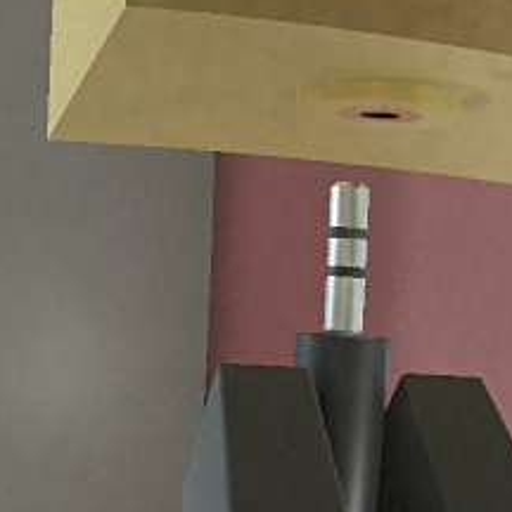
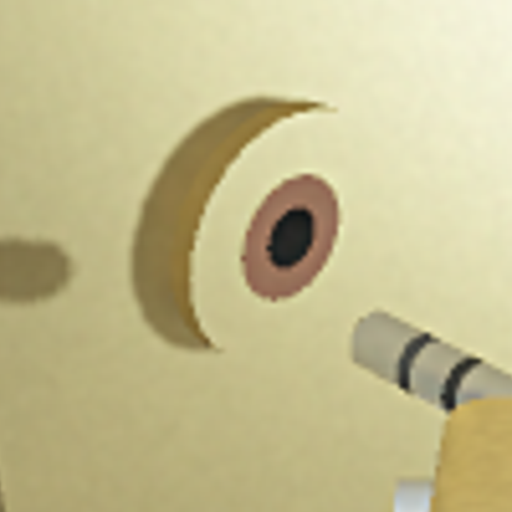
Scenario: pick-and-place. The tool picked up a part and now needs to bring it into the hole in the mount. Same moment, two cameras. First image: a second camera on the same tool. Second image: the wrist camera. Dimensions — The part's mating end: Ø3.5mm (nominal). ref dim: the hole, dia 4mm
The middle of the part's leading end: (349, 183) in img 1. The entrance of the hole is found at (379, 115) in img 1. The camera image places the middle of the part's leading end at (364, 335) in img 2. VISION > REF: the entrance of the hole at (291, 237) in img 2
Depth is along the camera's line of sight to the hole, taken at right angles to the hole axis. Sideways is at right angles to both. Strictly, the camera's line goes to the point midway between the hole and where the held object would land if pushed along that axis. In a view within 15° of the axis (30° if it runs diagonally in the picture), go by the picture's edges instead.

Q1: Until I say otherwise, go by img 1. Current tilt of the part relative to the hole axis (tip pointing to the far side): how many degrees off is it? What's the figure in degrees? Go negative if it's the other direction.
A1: 0.0
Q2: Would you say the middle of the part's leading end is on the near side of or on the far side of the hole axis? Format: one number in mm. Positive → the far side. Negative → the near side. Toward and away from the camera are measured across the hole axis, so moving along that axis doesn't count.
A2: -2.3
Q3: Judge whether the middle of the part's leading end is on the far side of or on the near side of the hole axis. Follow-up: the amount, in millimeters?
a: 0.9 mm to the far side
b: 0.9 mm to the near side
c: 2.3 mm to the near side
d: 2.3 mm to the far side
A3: c
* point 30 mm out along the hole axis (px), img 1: (363, 433)
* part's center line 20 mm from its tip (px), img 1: (338, 400)
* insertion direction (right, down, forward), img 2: [-0.76, -0.30, 0.57]
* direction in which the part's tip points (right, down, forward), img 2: [-0.76, -0.30, 0.57]
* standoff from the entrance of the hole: 6.9 mm
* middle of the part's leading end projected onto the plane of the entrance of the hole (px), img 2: (281, 292)
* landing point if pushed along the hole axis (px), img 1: (351, 109)
